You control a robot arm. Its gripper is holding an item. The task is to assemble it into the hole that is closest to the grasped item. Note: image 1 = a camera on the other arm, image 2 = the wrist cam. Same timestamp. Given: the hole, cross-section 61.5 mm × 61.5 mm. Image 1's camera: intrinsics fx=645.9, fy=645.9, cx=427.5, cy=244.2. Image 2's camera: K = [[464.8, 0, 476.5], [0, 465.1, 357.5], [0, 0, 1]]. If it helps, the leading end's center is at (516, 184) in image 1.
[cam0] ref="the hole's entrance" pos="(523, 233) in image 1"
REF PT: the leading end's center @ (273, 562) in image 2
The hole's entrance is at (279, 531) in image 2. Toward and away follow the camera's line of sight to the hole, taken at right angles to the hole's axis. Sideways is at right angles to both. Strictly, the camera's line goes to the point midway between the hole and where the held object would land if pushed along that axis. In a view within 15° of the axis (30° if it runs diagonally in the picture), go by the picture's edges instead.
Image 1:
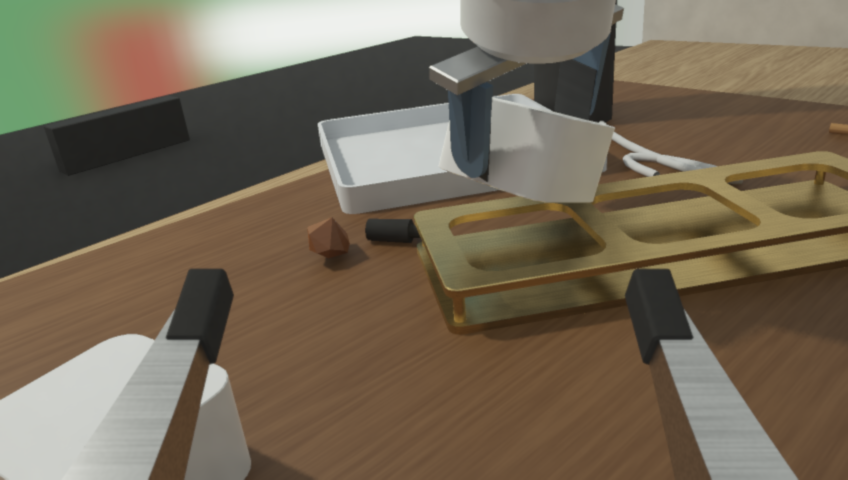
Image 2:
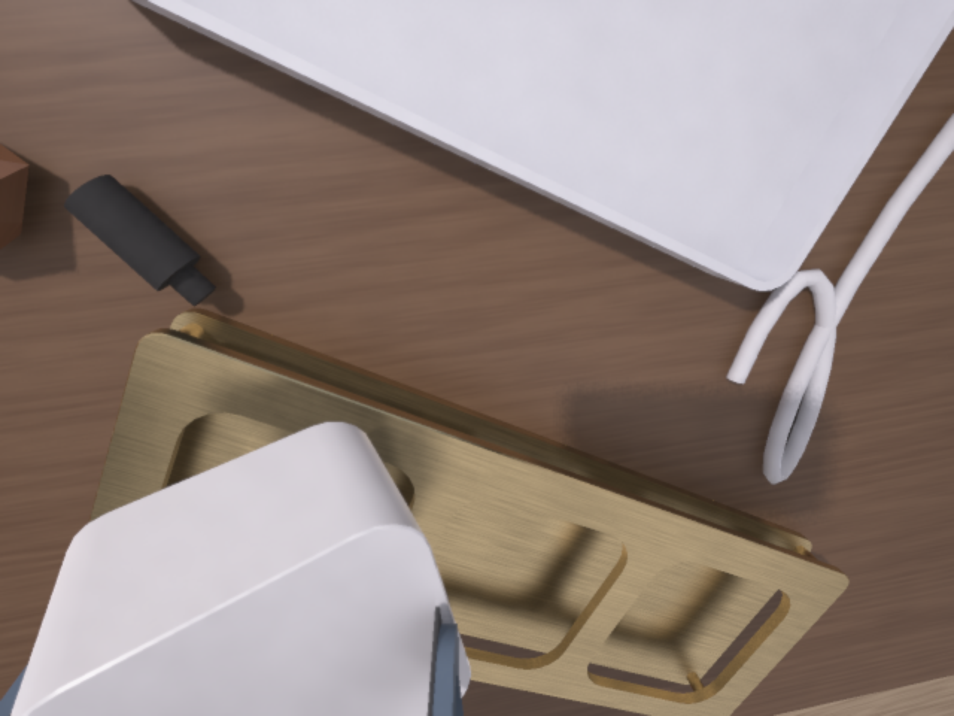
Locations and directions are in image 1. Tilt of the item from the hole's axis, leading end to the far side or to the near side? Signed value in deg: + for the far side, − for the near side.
-13

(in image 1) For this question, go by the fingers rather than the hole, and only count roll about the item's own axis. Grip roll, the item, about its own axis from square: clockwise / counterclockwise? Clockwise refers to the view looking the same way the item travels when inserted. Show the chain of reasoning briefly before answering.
Across its leading end, its midline runs from (467, 167) to (571, 202)
Square in the fingers, that would run from (473, 168) to (565, 202)
So it's rolled about 10° counterclockwise
So: Counterclockwise

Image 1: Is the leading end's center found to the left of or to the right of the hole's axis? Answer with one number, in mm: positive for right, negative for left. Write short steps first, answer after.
Leading end at (516, 184), hole at (523, 233)
Gap along the axis ≈ 20.4 mm
Pushed straight in, it lands at (517, 224)
Its miss has a component of 5.5 px left
Scale that way ≈ 2.17 px/mm
Offset = 5.5 / 2.17 = 2.5 mm
So: -2.5

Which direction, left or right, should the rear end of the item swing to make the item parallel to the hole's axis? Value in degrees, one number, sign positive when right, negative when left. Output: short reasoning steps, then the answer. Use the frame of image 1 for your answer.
Leading end at (516, 184)
30 mm back along its center line: (533, 119)
If it were straight, that would be at (514, 120)
The difference has a component of 19.1 px right
At about 2.28 px/mm, that's 19.1 / 2.28 = 8.4 mm
Its rear end leans asin(8.4 / 30) = 16° that way, so its leading end points left
So: -16

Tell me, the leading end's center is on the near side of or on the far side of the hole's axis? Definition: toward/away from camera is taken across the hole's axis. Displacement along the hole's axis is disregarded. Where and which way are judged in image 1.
Far side

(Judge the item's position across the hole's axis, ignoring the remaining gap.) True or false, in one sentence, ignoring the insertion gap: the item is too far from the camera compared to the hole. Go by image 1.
True, it is too far from the camera.

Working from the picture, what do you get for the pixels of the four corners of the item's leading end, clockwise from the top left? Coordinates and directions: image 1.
(429, 165), (499, 169), (600, 202), (537, 203)

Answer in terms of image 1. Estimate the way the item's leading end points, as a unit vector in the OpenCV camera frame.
[-0.22, 0.94, 0.25]

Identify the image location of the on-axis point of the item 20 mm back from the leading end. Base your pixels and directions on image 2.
(285, 636)

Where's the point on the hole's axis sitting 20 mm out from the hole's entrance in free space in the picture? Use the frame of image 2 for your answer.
(257, 592)

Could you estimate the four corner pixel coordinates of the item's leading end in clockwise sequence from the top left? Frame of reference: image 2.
(39, 540), (357, 406), (419, 575), (194, 706)

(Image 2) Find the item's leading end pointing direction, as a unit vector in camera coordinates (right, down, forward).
[-0.47, -0.36, 0.81]

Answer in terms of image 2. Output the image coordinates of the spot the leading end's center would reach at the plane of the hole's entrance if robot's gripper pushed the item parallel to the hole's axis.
(294, 502)

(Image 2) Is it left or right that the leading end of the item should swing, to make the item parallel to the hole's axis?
Right

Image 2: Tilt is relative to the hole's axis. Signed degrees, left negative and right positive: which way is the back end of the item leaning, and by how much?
+20°
